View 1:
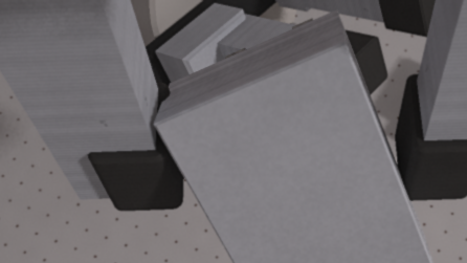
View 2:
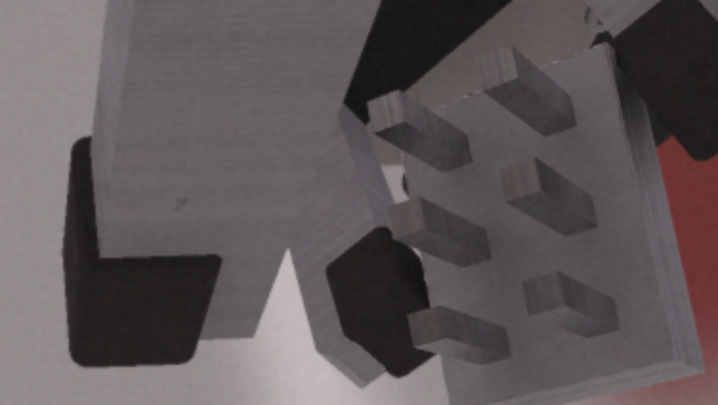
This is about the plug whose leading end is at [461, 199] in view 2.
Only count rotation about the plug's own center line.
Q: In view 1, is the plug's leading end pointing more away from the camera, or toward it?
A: away
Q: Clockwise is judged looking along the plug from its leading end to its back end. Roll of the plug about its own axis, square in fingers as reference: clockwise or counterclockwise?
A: clockwise
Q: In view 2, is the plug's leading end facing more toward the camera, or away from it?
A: toward
